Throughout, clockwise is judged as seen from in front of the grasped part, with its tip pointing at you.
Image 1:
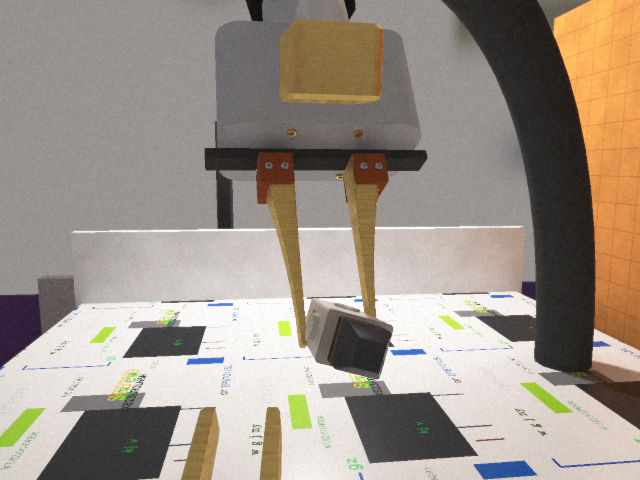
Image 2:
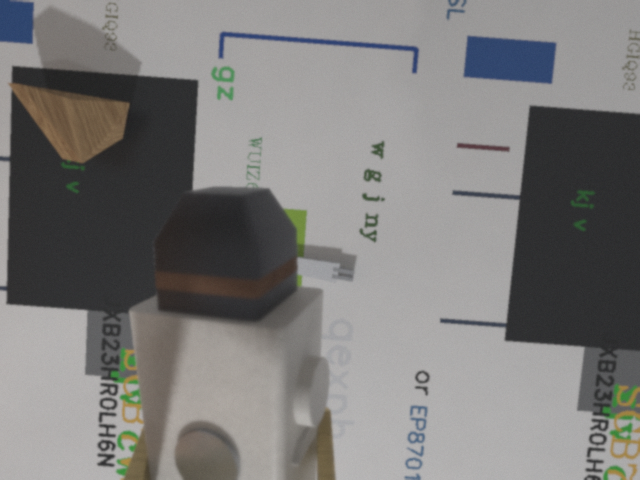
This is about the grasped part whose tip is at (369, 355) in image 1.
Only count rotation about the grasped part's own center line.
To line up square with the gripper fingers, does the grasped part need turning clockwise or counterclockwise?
counterclockwise
